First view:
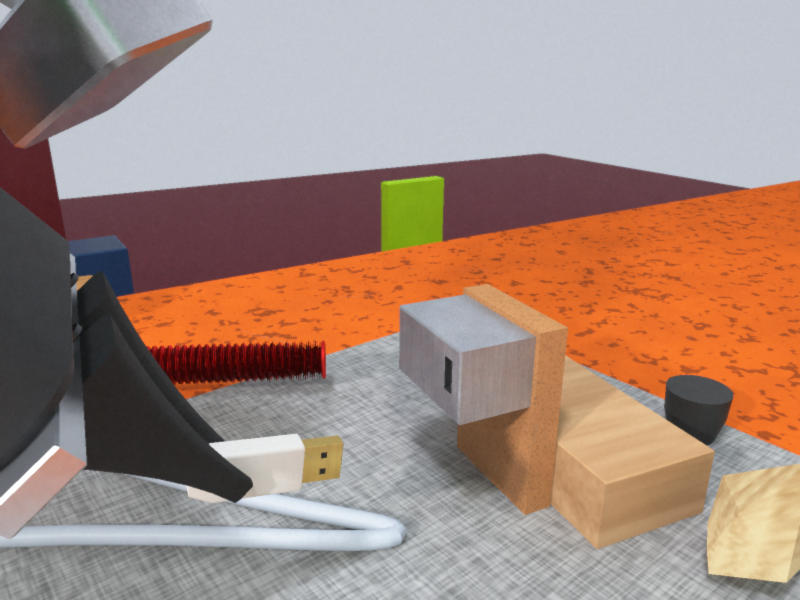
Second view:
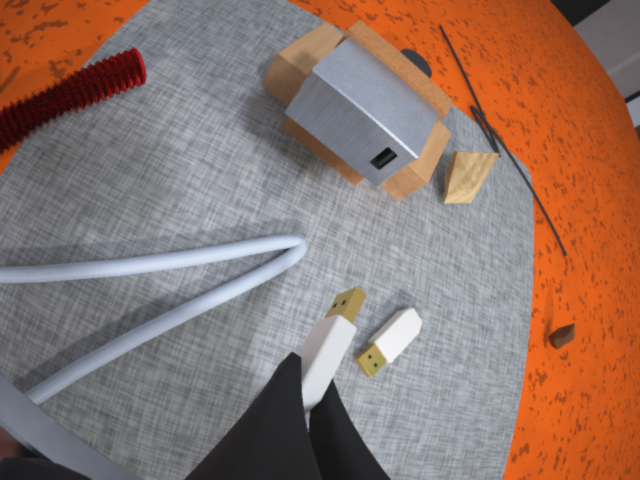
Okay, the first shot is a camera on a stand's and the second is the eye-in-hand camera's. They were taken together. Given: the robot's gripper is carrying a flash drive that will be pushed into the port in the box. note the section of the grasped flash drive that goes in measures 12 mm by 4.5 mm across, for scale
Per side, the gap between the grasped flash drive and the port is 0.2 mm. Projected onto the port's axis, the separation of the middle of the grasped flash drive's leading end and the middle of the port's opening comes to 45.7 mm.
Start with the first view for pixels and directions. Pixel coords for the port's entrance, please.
(448, 375)

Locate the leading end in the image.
(339, 456)

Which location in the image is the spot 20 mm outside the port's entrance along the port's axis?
(394, 386)

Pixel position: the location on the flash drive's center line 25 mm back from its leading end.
(254, 467)

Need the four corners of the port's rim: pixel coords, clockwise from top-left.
(445, 355), (452, 361), (451, 394), (444, 388)

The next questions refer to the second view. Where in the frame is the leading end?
(351, 294)

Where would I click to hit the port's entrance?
(383, 158)

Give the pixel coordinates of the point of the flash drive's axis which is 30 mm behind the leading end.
(309, 373)

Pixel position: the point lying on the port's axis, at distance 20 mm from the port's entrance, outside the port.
(360, 196)

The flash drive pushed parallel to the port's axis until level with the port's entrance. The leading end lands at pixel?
(401, 197)

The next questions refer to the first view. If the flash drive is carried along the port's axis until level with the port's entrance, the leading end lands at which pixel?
(473, 422)

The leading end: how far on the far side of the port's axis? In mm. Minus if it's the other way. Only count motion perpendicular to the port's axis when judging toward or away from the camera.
-9.1

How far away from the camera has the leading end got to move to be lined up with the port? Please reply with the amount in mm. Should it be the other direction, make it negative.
+9.1

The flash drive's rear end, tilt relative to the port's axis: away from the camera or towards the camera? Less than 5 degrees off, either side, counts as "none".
none

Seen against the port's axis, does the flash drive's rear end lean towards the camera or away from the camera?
towards

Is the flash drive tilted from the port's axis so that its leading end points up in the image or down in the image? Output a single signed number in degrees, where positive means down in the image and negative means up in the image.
+7
